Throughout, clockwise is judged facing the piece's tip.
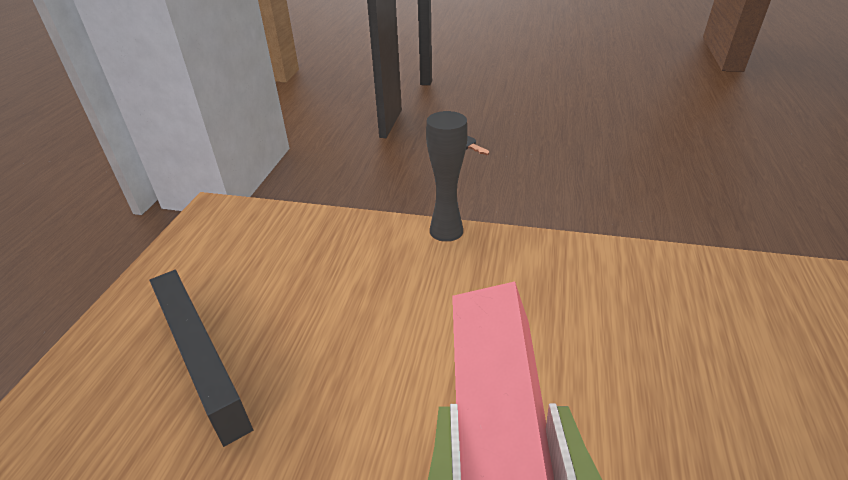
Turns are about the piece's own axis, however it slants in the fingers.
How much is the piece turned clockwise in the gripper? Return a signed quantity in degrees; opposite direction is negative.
+18
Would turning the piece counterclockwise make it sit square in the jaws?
Yes
